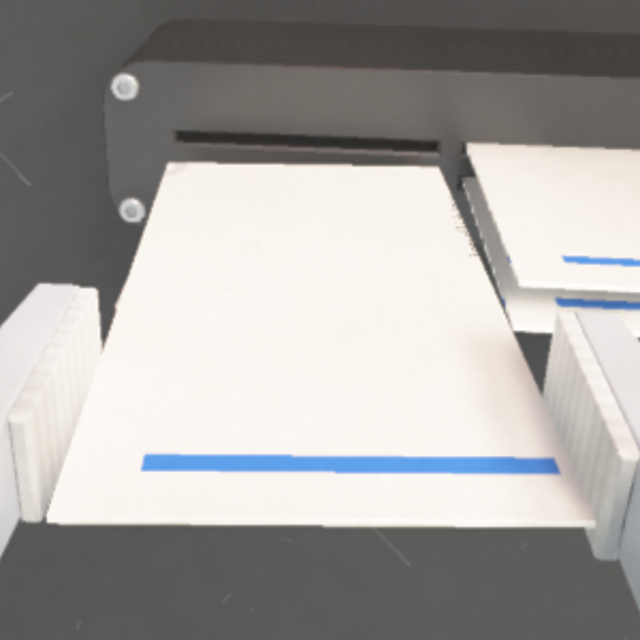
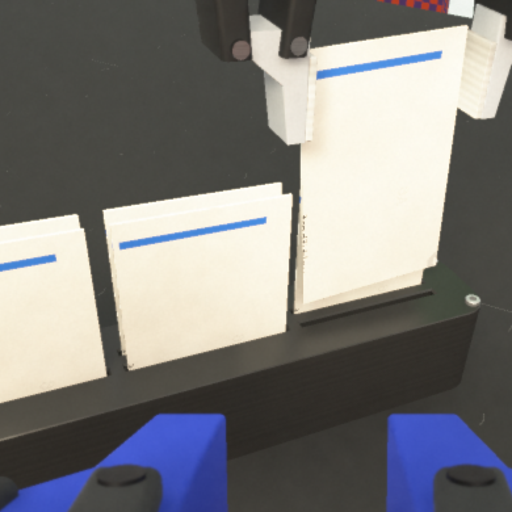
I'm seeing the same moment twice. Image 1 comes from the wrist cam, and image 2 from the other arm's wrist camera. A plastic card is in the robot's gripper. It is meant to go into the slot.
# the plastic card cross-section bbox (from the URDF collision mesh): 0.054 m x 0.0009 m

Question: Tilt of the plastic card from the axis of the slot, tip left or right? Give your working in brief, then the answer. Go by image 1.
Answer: Tip at (303, 166)
50 mm back along its center line: (311, 310)
If it were straight, that would be at (286, 310)
The difference has a component of 24.5 px right
At about 7.1 px/mm, that's 24.5 / 7.1 = 3.5 mm
Its back end leans asin(3.5 / 50) = 4° that way, so its tip points left
Answer: left
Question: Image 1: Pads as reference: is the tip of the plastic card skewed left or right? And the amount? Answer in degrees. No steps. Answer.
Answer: 4° left
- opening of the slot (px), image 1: (305, 143)
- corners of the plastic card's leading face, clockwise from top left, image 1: (175, 162), (431, 166), (430, 170), (175, 166)
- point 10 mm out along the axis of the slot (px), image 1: (303, 162)
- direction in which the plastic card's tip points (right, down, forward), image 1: [-0.01, -0.35, 0.94]
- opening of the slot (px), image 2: (370, 306)
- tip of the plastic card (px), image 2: (371, 283)
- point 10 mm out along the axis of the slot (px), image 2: (373, 284)
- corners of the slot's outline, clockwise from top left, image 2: (299, 321), (431, 289), (435, 292), (302, 326)
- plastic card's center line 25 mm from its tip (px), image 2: (375, 223)
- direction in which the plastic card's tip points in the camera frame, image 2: [-0.01, 0.77, 0.63]
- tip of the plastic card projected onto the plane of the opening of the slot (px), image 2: (368, 305)
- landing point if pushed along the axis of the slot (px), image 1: (305, 148)
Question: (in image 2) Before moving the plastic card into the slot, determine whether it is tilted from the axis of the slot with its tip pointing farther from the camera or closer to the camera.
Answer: farther
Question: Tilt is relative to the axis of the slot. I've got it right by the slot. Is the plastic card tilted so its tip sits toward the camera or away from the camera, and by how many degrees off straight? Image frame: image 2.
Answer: Tip away from the camera, 2°
